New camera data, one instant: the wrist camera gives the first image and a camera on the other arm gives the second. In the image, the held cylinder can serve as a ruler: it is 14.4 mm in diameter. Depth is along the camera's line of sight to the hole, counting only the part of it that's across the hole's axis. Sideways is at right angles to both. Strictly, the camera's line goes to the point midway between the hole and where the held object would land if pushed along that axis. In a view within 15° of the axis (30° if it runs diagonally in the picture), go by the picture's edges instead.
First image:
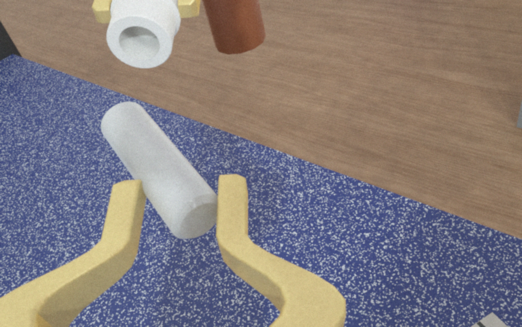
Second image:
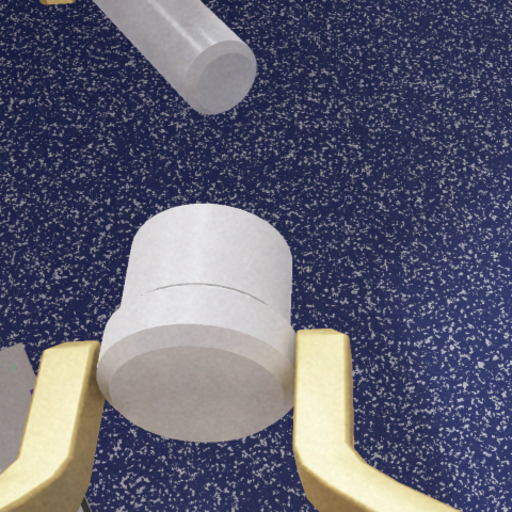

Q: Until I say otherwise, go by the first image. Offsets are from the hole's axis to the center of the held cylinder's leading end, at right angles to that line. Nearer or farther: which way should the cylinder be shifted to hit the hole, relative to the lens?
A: Farther
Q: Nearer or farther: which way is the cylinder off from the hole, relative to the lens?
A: Nearer
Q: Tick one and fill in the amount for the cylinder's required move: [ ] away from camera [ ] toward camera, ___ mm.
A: Away from camera, 1.3 mm
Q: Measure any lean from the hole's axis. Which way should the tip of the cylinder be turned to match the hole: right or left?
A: Right
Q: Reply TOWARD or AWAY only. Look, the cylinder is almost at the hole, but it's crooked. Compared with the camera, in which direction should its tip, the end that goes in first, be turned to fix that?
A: TOWARD
